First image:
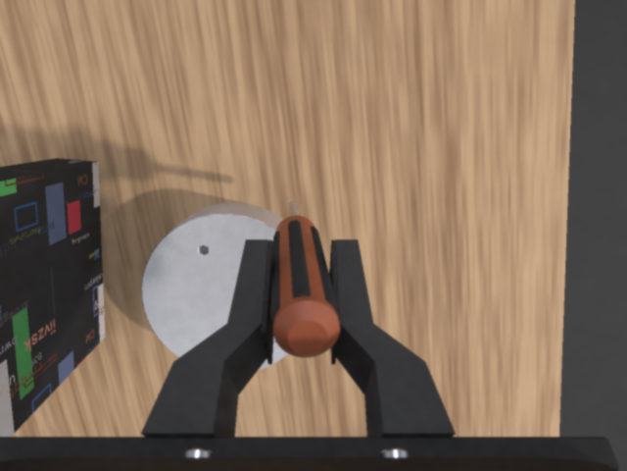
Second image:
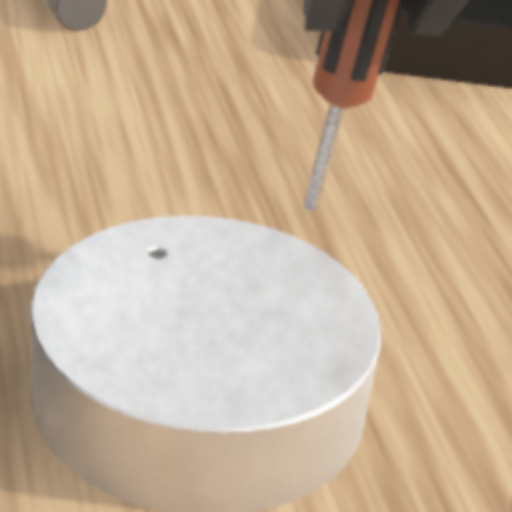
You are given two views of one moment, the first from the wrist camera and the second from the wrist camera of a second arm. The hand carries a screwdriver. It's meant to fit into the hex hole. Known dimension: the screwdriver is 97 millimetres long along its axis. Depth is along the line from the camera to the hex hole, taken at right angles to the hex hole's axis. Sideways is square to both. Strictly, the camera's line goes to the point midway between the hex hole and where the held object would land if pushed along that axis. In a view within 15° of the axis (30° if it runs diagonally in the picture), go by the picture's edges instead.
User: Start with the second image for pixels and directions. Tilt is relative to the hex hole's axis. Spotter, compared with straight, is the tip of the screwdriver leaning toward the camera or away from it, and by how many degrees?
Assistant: Away from the camera, 5°
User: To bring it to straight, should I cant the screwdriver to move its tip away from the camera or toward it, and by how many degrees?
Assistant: Tip toward the camera, 5°
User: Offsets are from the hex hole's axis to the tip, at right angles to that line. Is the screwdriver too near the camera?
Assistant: No
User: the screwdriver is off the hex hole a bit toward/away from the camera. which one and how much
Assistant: away, 26.9 mm
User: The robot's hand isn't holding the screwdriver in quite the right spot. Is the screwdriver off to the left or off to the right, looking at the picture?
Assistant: It's off to the right.
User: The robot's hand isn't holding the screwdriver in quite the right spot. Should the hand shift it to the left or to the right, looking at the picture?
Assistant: It should shift it to the left.
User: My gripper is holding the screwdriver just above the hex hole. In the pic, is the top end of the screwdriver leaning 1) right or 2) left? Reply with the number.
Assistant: 1
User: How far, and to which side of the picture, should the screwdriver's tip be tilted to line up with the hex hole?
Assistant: 5° to the right
